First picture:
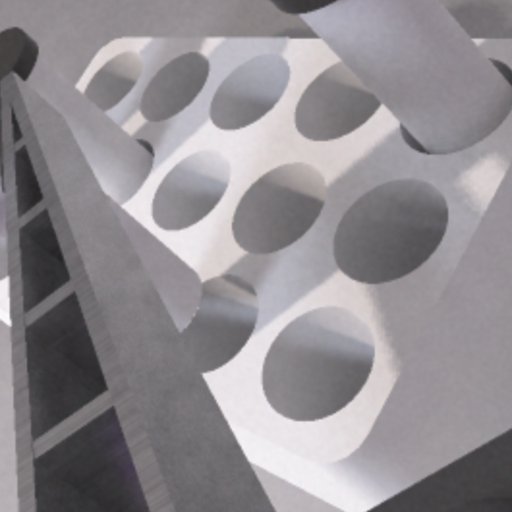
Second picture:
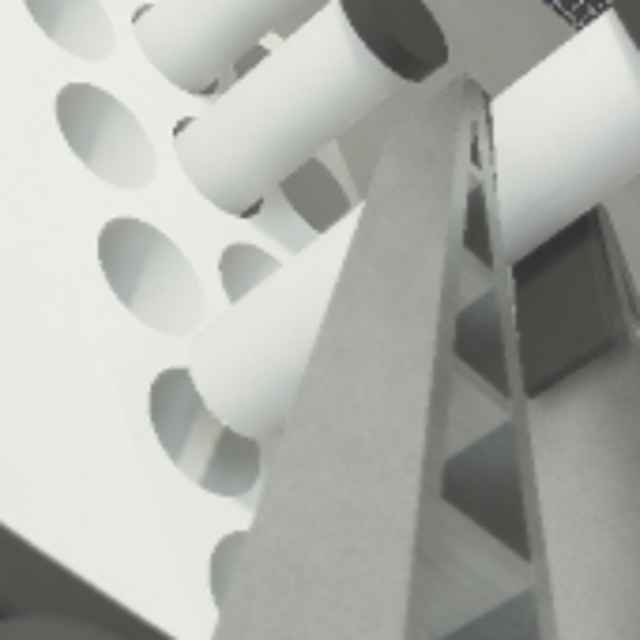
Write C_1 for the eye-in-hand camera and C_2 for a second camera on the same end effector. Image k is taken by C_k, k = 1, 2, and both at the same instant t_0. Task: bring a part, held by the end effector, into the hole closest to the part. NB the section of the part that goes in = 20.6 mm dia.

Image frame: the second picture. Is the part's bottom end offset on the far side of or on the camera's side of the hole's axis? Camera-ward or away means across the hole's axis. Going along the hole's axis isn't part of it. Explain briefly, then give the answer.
The second picture: tip at (232, 387), hole at (205, 430)
The first picture: tip at (165, 308), hole at (210, 323)
Let g be the gap along the axis, d the offset away from the second picture's camera, and s the offset downward in the second picture
s ≈ -3.3 mm
In the second picture it looks 7.6 mm out along the axis: 0.8 g + 0.6 d + 0.01 s = 7.6
In the first picture it looks 3.6 mm across the axis (down is positive): -0.77 d - 0.64 s = 3.6
Solving: g = 11.0 mm, d = -1.9 mm
So: camera's side

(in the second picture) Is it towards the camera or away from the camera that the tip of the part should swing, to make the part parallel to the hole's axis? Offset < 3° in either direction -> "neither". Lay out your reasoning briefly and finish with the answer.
If it were straight, the part would be seen about 55° from end-on
It's seen about 57° from end-on
Its tail end leans 57 - 55 = 2° away from the camera, so its tip points towards the camera
So: neither

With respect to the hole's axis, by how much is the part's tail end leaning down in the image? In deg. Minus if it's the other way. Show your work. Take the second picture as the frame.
Tip at (232, 387)
50 mm back along its center line: (464, 212)
If it were straight, that would be at (463, 218)
The difference has a component of 4.0 px up in the image
At about 6.9 px/mm, that's 4.0 / 6.9 = 0.6 mm
Its tail end leans asin(0.6 / 50) = 1° that way, so its tip points down in the image
So: -1

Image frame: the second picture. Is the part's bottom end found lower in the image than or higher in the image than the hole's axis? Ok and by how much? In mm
higher, 3.3 mm

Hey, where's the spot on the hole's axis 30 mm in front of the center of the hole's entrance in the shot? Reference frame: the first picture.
(122, 251)

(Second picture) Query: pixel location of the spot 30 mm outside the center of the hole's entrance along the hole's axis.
(331, 341)

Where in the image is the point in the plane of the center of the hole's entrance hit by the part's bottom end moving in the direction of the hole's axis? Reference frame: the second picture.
(188, 418)

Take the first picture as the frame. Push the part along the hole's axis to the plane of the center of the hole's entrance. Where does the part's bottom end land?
(197, 333)
